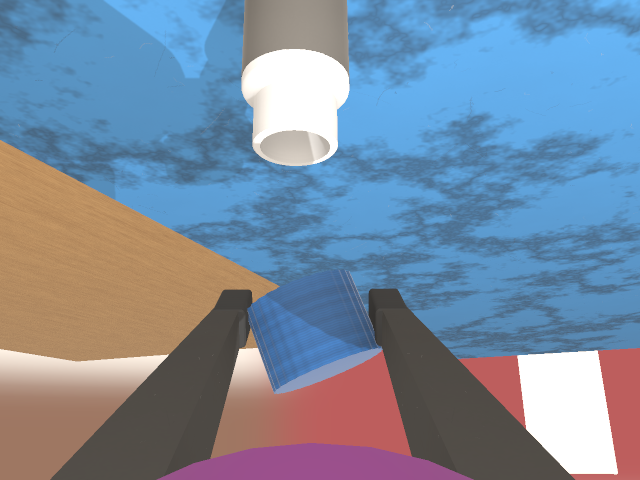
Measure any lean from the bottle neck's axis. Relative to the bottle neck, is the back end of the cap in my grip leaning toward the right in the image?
Yes

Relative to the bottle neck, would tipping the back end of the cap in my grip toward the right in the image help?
No

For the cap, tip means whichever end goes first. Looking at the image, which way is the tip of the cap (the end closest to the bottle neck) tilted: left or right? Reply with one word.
left

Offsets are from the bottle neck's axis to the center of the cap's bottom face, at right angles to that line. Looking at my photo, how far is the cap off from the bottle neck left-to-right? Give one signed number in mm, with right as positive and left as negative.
+1 mm
